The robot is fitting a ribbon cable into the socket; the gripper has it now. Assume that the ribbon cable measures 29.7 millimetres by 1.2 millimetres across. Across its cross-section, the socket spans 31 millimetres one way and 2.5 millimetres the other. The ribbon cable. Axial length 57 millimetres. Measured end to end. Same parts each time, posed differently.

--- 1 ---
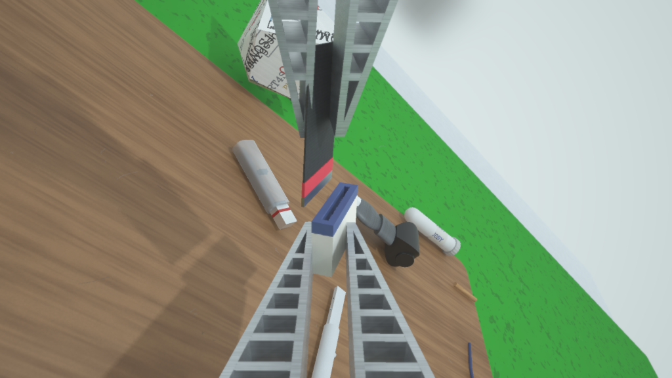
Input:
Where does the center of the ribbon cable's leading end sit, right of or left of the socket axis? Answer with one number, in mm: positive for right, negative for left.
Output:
-8.0
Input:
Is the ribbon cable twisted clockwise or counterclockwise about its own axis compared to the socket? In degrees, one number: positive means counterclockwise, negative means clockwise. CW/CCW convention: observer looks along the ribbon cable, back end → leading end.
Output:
-3.0
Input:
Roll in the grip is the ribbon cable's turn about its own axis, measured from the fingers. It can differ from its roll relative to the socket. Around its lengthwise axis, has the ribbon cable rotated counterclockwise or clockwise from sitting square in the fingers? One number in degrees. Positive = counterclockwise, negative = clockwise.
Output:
-30.5
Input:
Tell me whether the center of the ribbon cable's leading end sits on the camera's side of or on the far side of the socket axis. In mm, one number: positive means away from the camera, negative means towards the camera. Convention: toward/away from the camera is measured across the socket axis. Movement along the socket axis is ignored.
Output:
0.6
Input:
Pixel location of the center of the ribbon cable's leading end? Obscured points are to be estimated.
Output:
[317, 191]
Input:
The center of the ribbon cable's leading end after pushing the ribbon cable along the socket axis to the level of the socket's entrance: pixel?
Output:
[317, 200]

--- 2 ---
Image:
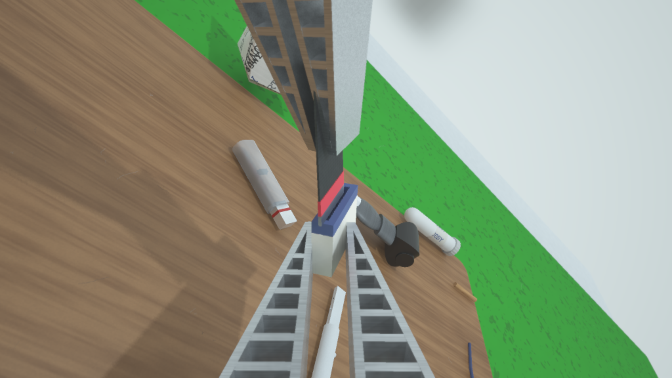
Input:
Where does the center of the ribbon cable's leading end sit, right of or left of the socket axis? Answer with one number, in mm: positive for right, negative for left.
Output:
-1.8
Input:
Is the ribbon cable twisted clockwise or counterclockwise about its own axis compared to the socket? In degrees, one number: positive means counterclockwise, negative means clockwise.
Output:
0.0
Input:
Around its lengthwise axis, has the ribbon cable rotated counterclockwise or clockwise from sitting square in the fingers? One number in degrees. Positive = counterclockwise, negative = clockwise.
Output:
17.5
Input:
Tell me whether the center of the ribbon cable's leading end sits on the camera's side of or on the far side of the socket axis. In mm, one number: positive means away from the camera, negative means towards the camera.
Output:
-5.9
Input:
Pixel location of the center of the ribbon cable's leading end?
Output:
[332, 207]
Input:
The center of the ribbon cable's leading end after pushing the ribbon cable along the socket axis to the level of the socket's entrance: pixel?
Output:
[332, 208]

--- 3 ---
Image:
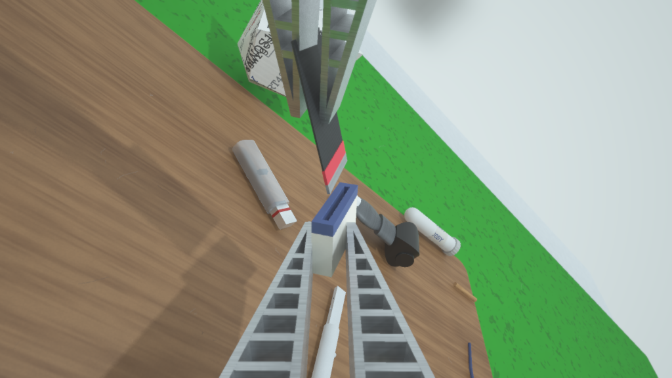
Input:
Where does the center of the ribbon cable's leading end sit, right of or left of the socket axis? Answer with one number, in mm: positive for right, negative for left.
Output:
0.1
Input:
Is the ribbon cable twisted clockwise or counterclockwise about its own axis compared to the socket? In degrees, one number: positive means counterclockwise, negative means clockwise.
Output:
2.1
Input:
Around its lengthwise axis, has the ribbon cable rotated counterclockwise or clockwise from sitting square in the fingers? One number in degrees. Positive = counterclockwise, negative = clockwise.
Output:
1.4
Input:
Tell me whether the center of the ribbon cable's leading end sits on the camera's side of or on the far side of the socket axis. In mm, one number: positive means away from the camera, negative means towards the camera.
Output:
7.5
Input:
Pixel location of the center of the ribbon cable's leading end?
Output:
[338, 176]
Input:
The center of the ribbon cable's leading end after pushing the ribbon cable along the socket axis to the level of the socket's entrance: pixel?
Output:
[337, 193]

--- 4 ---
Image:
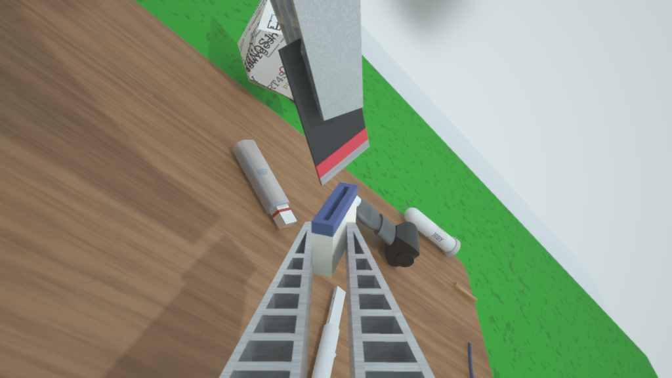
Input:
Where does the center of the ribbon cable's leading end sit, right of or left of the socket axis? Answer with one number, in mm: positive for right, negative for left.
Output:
3.1
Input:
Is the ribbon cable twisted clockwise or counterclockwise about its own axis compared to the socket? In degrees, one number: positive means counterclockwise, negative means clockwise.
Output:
-28.8
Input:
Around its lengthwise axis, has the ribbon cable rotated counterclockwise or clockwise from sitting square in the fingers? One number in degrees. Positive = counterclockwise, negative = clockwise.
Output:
21.6
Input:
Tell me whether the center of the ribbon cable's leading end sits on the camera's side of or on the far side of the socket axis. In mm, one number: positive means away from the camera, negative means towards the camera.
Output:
11.0
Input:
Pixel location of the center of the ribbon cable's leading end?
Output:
[345, 164]
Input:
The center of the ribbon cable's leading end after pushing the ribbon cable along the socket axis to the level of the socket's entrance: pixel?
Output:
[344, 190]
